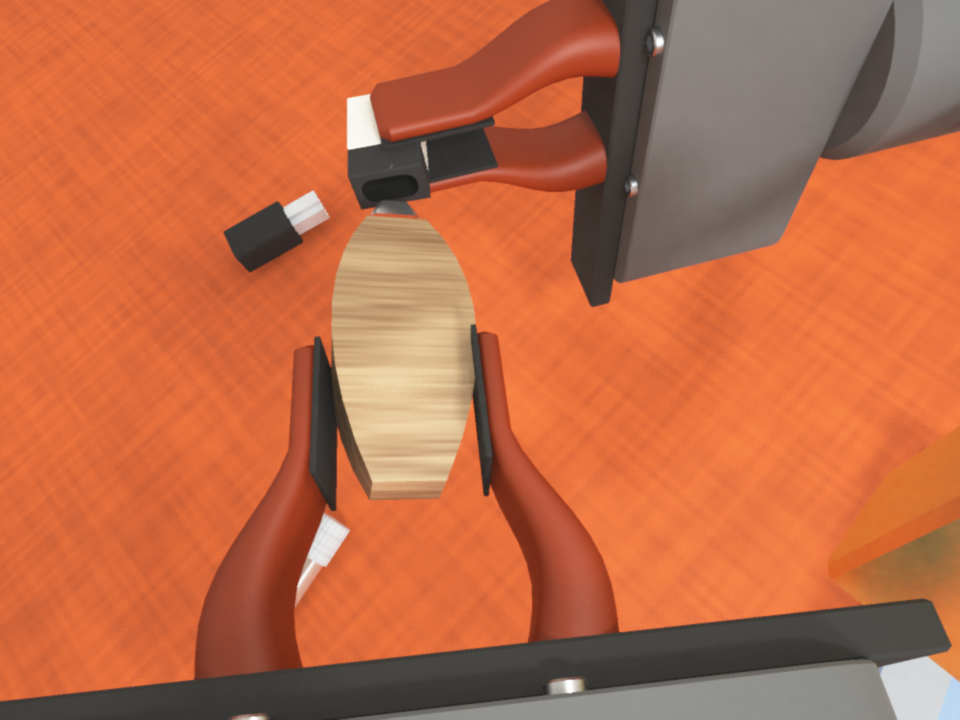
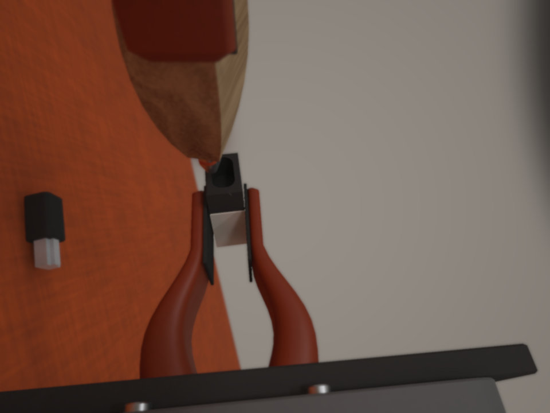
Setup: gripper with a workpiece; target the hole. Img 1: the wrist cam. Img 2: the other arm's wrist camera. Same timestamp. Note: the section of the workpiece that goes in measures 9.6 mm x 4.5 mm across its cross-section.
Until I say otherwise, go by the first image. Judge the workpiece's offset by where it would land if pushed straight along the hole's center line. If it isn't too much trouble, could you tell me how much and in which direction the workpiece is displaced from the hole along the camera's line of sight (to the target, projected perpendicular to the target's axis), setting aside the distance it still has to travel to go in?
1.9 mm away from the camera
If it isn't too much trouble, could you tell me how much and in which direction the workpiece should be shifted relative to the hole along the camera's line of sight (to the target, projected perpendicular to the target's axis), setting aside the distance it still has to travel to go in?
1.9 mm toward the camera
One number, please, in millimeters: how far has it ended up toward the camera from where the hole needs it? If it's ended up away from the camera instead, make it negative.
-1.9 mm
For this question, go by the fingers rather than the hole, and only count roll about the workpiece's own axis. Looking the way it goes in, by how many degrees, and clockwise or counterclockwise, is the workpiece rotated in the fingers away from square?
It's rotated 11° clockwise away from square.
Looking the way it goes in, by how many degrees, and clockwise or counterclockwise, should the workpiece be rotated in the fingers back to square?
It should be rotated 11° counterclockwise back to square.
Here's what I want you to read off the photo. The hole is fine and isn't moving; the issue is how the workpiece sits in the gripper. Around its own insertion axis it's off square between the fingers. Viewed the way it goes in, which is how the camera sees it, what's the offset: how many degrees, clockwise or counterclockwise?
11 degrees clockwise
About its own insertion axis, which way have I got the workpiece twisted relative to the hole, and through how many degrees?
Clockwise, through 19 degrees.
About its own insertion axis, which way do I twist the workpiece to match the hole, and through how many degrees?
Counterclockwise, through 19 degrees.
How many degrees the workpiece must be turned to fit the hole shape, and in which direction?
19° counterclockwise
